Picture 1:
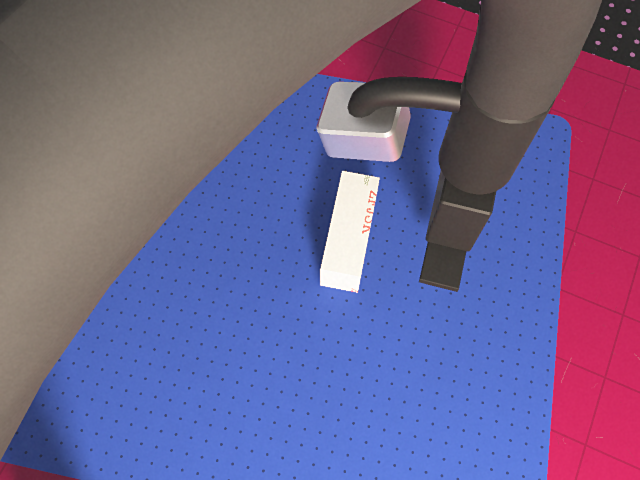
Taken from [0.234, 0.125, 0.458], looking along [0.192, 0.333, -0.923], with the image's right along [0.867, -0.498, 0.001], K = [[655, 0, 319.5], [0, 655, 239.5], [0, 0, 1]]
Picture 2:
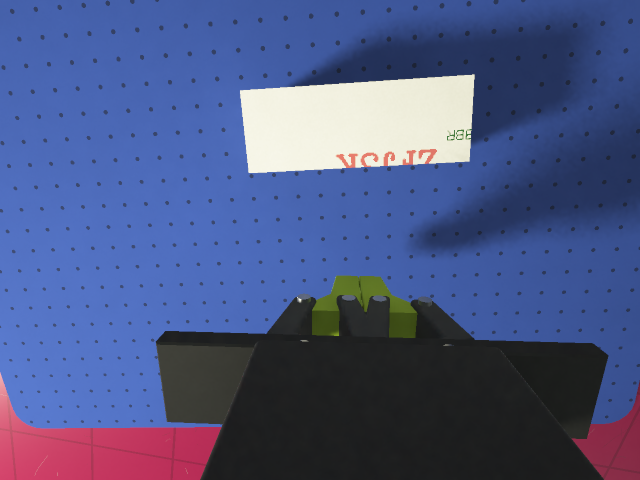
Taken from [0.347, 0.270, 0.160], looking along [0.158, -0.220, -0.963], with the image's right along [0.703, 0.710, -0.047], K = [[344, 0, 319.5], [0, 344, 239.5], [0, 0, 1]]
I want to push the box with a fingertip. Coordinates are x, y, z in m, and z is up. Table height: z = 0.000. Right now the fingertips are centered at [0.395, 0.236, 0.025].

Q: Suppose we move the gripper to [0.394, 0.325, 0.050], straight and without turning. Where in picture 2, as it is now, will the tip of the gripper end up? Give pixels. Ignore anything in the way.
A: [583, 124]

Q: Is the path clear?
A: Yes

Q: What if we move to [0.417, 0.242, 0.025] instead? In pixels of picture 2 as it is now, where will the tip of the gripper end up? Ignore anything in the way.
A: [404, 312]

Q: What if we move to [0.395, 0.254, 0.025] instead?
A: [391, 258]
